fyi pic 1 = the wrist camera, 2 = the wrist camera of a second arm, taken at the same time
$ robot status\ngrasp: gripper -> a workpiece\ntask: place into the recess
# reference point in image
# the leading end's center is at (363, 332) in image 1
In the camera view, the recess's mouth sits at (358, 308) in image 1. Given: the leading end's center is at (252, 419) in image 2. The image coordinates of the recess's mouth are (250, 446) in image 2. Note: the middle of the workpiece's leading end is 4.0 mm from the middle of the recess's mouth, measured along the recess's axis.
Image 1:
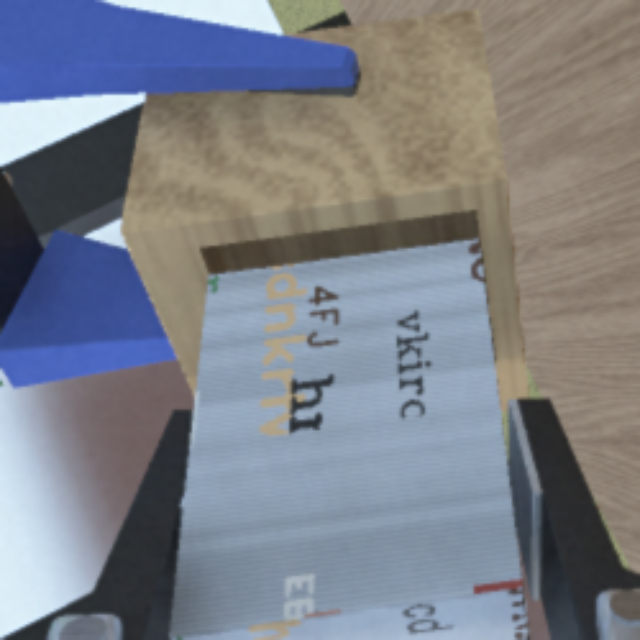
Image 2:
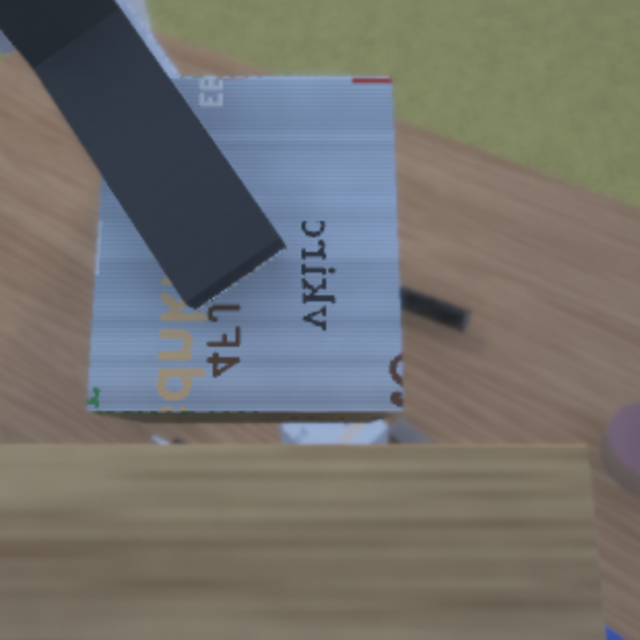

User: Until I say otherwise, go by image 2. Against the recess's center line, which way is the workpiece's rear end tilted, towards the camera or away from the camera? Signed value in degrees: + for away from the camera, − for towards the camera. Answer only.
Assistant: -0.2

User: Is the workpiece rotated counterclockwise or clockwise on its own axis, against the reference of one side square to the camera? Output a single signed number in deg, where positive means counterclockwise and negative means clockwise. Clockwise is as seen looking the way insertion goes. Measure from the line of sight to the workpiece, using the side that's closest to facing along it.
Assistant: -2.7

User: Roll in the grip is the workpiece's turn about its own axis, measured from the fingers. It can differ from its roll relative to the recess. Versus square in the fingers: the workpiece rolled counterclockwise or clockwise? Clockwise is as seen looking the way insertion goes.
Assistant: Counterclockwise

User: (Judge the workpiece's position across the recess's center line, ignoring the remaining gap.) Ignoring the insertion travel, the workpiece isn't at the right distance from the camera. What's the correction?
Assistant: Bring it closer to the camera.

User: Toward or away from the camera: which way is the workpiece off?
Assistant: Away from the camera
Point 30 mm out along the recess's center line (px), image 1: (363, 507)
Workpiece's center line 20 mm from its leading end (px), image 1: (366, 462)
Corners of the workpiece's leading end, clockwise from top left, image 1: (208, 274), (478, 238), (497, 381), (262, 413)
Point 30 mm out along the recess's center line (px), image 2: (252, 250)
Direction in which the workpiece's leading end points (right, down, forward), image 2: [0.00, 0.97, -0.24]
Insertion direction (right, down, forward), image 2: [0.00, 0.97, -0.24]
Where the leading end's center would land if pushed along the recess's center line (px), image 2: (252, 446)
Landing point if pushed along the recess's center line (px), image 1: (362, 308)

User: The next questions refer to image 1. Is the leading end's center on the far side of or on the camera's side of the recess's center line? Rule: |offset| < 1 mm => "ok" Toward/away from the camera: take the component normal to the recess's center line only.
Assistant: ok

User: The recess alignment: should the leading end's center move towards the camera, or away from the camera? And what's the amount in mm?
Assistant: Towards, 0.2 mm
